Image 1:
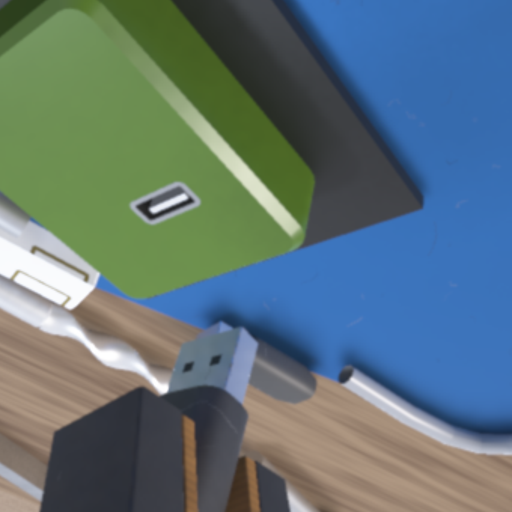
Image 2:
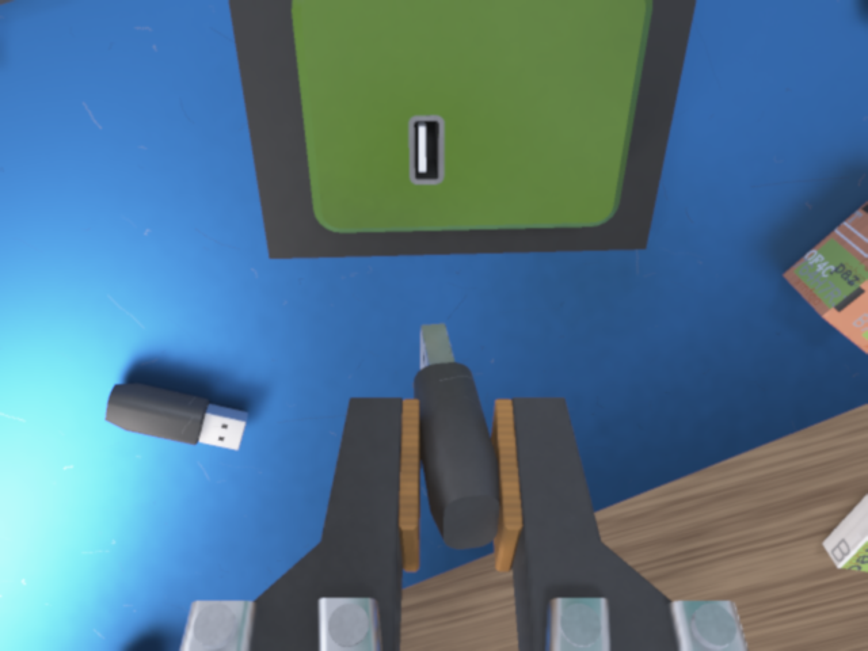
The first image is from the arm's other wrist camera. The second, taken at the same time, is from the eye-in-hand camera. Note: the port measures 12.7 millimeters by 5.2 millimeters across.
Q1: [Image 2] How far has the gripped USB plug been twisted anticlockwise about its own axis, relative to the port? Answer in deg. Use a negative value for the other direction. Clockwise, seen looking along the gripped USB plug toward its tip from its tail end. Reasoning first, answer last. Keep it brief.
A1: Across its tip, its midline runs from (420, 351) to (444, 349)
Matched to the port, that would run from (420, 351) to (444, 349)
So it's rolled about 0°
Answer: 0
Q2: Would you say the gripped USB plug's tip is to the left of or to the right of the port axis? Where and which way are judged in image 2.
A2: left
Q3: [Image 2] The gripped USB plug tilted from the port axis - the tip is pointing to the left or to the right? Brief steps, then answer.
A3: Tip at (432, 350)
30 mm back along its center line: (460, 475)
If it were straight, that would be at (443, 474)
The difference has a component of 17.0 px to the right
At about 6.9 px/mm, that's 17.0 / 6.9 = 2.5 mm
Its tail end leans asin(2.5 / 30) = 5° that way, so its tip points to the left
Answer: left
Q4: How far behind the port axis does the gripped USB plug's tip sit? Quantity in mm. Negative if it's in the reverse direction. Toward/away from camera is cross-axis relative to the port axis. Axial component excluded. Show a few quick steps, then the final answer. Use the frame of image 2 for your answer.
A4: Image 2: tip at (432, 350), port at (426, 150)
Image 1: tip at (219, 342), port at (164, 203)
Let g be the gap along the axis, d the offset away from image 2's camera, and s the offset to the right in image 2
s ≈ -2.9 mm
In image 2 it looks 34.8 mm out along the axis: 0.34 g + 0.94 d + 0.03 s = 34.8
In image 1 it looks 17.6 mm out along the axis: 0.76 g - 0.55 d - 0.34 s = 17.6
Solving: g = 38.6 mm, d = 23.1 mm
Answer: 23.1
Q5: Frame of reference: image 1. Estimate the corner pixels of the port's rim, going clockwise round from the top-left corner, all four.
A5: (133, 205), (179, 185), (196, 201), (150, 221)
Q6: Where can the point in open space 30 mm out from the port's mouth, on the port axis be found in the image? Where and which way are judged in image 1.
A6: (126, 326)
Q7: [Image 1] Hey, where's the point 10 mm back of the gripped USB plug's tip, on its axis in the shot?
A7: (203, 395)
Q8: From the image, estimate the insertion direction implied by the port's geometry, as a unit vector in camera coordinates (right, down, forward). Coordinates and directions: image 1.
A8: [0.24, -0.83, 0.50]
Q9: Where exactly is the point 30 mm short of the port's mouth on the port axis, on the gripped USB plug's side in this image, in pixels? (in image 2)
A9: (434, 212)
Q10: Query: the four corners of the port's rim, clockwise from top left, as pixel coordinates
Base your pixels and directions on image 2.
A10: (413, 121), (439, 120), (438, 179), (414, 179)
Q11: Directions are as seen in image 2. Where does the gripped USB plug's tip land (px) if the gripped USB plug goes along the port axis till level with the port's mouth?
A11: (423, 249)
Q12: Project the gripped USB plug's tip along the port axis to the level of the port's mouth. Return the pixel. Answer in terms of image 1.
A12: (261, 165)
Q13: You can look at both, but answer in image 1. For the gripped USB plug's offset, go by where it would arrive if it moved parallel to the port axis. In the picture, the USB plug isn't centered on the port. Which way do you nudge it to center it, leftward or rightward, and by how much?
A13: Leftward, 15.8 mm
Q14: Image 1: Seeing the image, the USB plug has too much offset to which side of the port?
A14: The right
